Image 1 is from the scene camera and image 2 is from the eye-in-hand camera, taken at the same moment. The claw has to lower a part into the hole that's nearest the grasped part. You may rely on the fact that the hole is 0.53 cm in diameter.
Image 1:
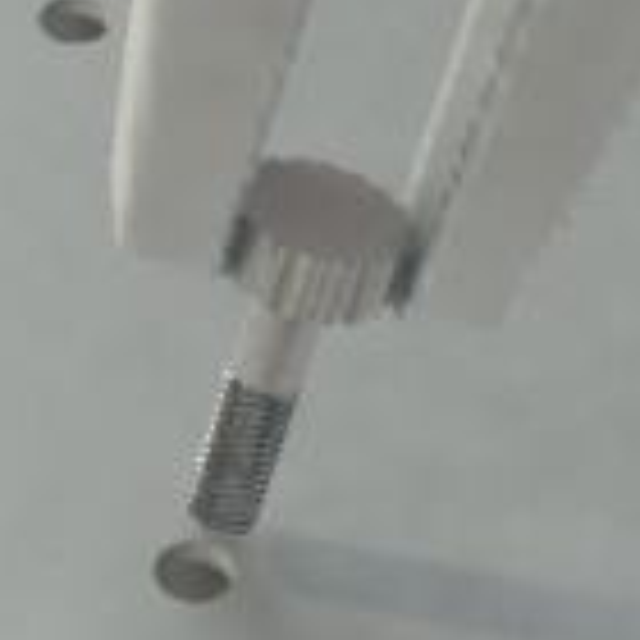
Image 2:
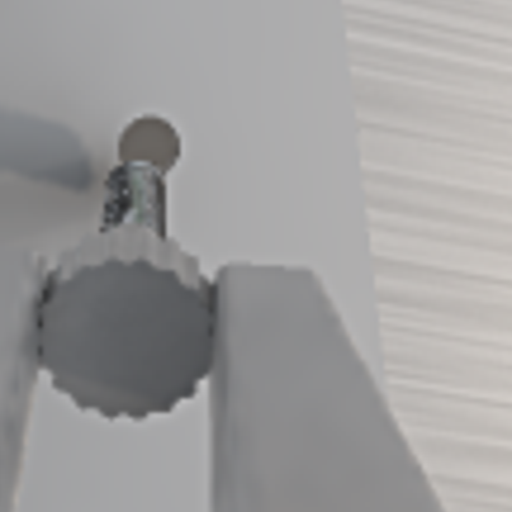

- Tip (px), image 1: x=218, y=516
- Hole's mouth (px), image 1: x=194, y=571
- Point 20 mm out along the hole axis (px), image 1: x=202, y=365
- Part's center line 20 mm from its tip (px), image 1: x=303, y=267
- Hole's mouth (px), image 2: x=149, y=148
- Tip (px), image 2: x=136, y=187
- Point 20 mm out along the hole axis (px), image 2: x=216, y=197
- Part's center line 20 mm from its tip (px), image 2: x=128, y=308
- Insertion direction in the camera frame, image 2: [-0.18, -0.04, 0.98]
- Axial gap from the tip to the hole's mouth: 2 mm
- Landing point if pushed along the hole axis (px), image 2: x=130, y=181
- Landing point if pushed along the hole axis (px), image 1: x=217, y=539

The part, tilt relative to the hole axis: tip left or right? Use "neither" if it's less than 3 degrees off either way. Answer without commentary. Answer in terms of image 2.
Right

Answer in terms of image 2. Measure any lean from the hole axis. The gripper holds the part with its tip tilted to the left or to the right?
The tip is tilted to the right.

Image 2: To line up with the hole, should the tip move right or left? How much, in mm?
Right, 2 mm

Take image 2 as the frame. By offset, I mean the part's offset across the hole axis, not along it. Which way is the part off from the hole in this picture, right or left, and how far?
Left, 2 mm

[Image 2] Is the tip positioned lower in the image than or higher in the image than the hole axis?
Lower

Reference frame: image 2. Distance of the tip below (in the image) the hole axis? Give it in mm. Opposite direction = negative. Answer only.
3

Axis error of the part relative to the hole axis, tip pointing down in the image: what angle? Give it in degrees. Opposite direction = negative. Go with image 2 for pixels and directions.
-13
